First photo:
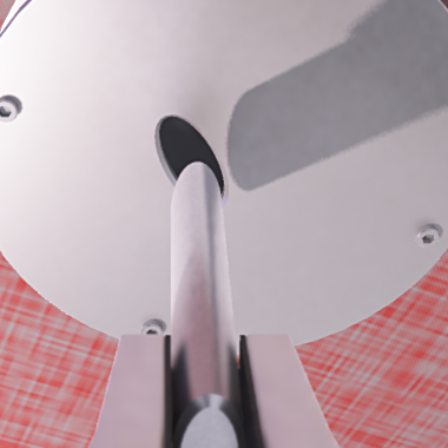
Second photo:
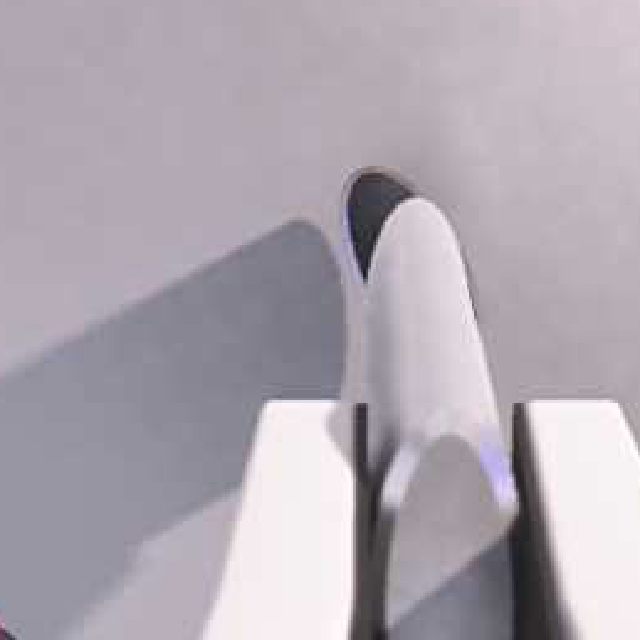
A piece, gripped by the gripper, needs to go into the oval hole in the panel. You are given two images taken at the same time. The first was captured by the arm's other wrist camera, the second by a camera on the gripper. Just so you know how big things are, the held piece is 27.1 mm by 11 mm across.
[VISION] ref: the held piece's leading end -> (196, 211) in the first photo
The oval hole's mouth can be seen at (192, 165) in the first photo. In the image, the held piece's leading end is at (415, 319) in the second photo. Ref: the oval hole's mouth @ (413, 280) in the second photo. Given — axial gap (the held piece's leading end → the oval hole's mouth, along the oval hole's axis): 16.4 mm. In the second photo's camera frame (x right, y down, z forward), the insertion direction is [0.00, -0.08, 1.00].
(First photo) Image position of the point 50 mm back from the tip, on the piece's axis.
(205, 407)
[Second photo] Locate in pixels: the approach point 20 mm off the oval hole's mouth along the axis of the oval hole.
(420, 339)
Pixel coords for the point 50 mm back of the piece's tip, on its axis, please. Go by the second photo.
(441, 540)
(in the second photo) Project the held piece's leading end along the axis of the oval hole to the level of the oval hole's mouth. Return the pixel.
(410, 273)
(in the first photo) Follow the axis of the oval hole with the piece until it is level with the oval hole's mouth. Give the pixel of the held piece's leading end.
(193, 168)
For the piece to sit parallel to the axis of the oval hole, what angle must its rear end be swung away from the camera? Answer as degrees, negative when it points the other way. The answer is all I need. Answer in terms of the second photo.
0
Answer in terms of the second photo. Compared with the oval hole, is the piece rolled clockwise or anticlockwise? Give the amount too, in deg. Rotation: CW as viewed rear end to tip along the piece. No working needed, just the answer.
Clockwise, 25°
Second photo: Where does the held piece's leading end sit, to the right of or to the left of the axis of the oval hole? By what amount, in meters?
Left, 0.0002 m
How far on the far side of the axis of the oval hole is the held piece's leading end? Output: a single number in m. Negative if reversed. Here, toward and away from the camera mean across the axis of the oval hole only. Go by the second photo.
-0.0009
